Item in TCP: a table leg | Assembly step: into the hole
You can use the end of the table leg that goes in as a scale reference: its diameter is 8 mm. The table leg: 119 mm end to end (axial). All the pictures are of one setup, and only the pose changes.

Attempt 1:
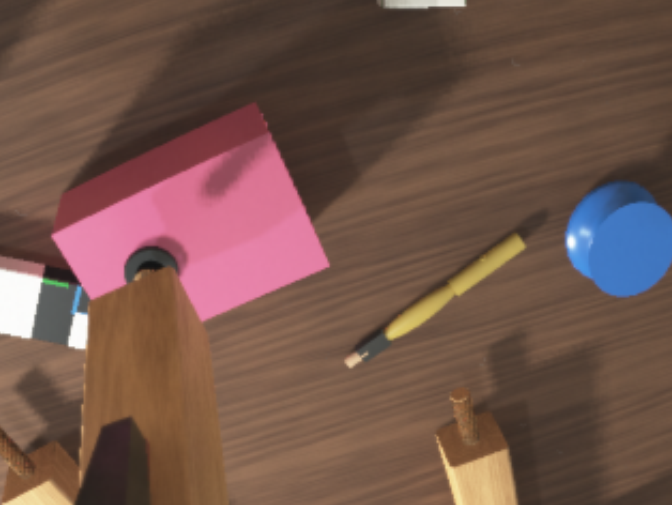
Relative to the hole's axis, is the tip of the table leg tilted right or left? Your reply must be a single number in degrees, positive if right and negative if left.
-1.1

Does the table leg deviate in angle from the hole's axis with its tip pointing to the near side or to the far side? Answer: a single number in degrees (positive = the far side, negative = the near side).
0.8

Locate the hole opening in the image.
[151, 274]

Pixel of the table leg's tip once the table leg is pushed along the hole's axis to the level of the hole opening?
[147, 263]

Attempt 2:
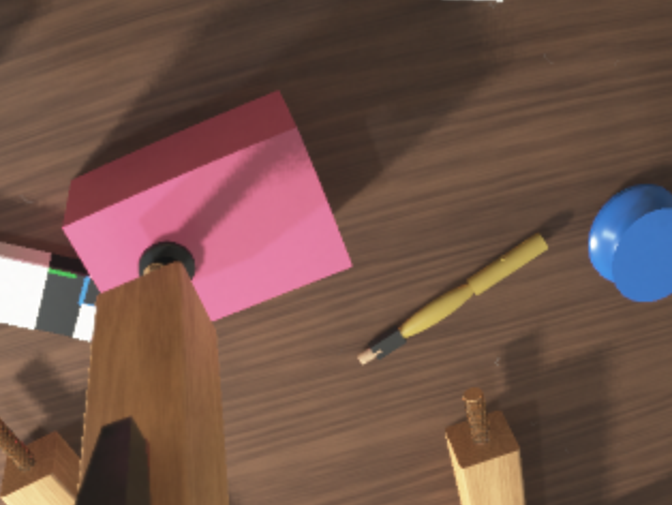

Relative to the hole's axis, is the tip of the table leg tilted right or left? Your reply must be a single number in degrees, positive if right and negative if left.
1.0

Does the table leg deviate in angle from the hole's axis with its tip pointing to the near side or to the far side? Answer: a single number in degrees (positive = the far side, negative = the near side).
2.5

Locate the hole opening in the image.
[166, 270]

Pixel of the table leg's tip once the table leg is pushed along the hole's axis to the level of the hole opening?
[157, 273]

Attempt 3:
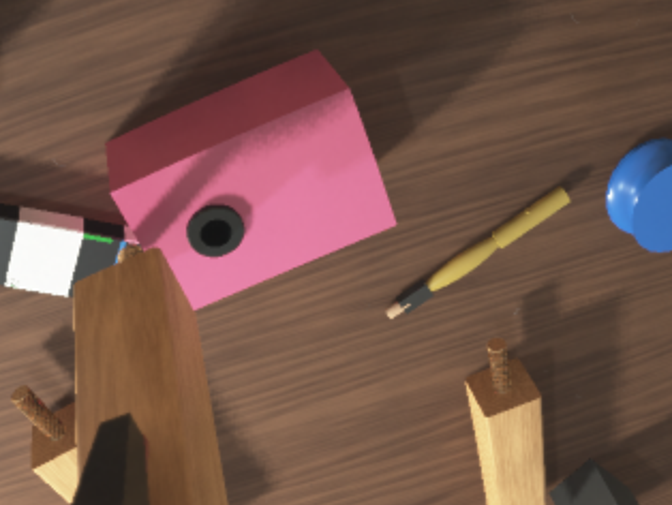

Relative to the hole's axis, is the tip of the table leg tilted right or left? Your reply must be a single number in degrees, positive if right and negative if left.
0.7

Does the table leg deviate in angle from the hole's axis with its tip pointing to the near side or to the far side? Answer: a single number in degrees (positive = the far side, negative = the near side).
2.9

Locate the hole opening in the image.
[216, 233]

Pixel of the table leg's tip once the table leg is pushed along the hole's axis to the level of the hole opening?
[131, 255]

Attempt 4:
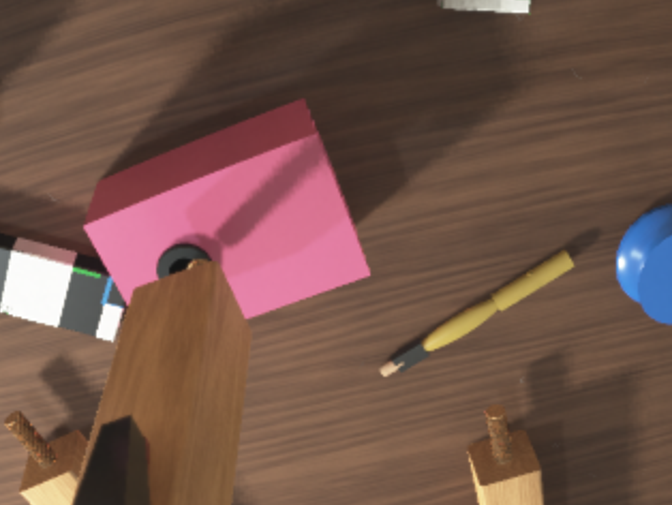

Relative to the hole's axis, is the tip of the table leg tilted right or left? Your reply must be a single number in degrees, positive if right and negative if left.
4.3

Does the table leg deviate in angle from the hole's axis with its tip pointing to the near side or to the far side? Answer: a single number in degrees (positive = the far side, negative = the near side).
0.1

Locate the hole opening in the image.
[184, 272]

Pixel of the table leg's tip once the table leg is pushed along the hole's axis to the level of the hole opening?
[201, 265]

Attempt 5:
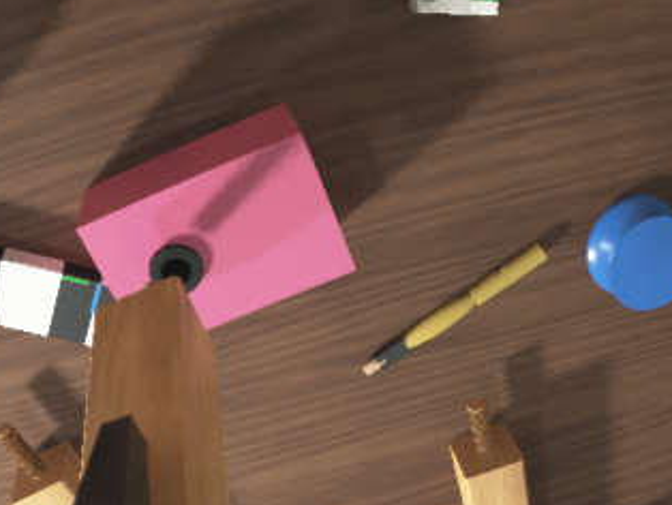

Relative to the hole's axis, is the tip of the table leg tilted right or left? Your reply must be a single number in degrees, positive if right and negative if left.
-0.5

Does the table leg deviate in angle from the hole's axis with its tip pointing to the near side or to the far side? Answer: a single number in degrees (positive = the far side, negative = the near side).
2.0

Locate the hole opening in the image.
[176, 272]

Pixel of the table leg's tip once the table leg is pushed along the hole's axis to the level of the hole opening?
[154, 280]

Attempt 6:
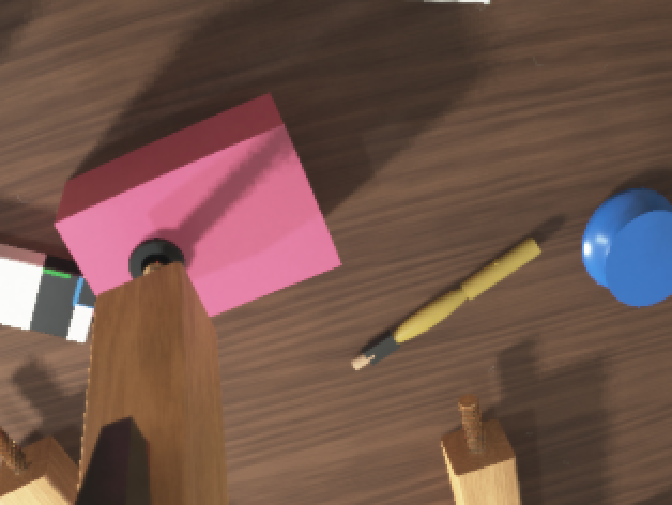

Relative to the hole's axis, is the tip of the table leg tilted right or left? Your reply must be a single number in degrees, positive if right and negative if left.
0.0

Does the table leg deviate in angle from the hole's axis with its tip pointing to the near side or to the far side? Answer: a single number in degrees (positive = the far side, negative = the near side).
0.0

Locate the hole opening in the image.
[156, 267]

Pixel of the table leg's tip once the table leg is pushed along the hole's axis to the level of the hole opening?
[157, 268]

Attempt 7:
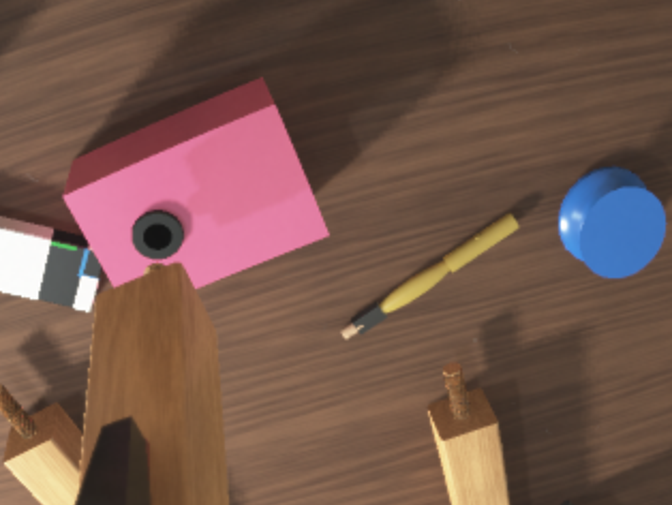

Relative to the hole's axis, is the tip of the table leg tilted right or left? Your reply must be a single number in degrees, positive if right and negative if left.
0.0

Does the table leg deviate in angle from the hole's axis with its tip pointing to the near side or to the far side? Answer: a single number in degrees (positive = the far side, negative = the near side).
0.0

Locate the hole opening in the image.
[157, 236]

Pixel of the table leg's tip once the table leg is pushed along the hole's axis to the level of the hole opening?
[157, 236]
